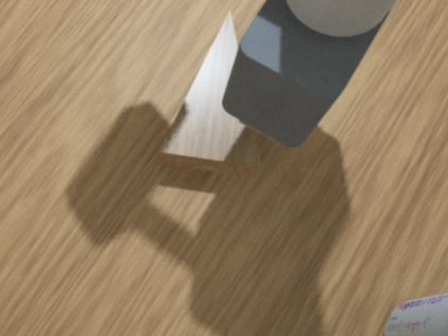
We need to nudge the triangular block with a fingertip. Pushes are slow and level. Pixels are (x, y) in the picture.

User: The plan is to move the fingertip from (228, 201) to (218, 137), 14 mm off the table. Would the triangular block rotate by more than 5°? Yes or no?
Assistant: No
